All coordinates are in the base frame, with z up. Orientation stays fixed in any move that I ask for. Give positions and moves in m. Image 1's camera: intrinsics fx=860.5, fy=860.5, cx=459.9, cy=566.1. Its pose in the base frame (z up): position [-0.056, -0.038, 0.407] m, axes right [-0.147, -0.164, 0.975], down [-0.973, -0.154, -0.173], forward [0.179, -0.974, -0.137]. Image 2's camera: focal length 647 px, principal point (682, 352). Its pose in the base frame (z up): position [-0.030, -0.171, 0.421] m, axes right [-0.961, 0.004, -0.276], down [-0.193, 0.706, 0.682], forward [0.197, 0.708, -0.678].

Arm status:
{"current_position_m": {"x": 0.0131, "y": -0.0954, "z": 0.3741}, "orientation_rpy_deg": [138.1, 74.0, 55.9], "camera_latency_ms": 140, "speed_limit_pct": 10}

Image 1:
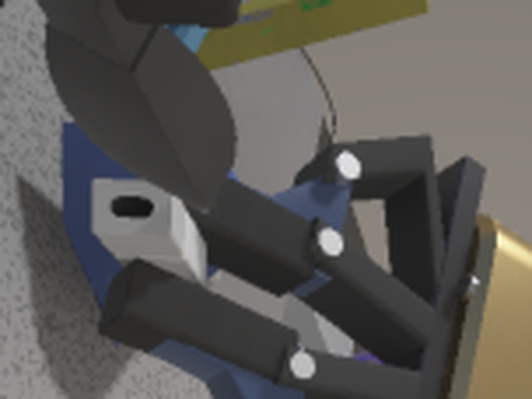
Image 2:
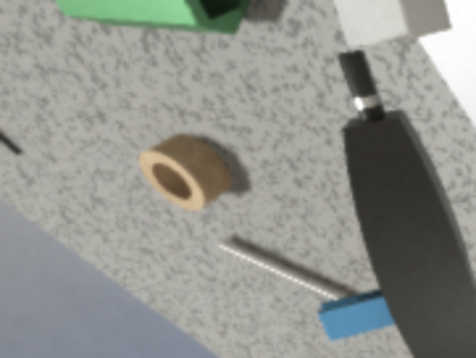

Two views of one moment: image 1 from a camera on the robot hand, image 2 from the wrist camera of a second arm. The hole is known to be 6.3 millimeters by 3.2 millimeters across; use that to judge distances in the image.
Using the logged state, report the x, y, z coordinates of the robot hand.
{"x": 0.0131, "y": -0.0954, "z": 0.3741}

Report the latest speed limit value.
10%
